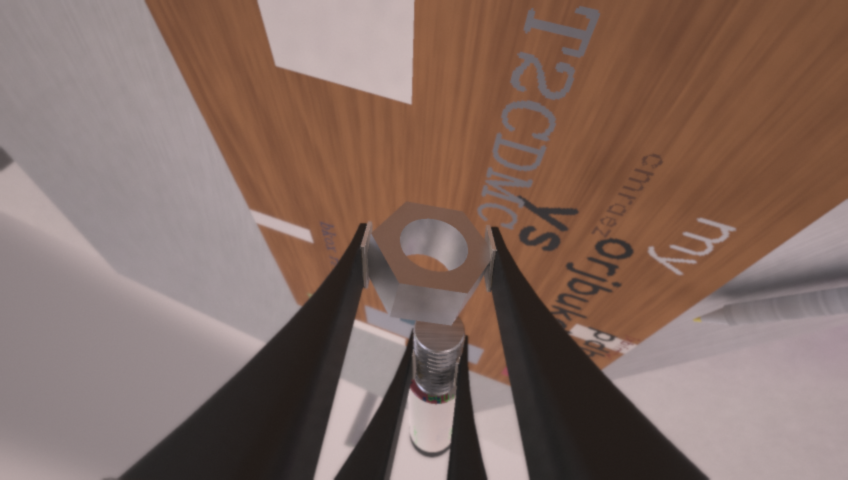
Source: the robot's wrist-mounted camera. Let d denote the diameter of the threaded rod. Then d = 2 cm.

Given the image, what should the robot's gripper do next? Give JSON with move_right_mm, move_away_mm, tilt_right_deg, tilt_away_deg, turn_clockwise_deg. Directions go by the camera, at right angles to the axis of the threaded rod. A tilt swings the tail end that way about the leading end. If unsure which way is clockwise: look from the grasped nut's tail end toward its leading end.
{"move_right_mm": 6.6, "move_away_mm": -0.7, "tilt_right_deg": -12, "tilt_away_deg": 0, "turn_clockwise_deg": 0}

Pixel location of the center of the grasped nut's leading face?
[422, 278]

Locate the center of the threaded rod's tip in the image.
[439, 328]

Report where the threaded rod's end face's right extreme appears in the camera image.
[463, 330]

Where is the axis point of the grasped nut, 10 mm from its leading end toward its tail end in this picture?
[429, 258]

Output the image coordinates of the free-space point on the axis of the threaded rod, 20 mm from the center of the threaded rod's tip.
[441, 297]

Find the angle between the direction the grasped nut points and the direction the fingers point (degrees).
73.0

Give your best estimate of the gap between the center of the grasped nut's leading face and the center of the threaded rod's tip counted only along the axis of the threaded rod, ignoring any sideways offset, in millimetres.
29.1

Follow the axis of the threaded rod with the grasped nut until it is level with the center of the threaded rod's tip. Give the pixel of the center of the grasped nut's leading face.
[421, 326]
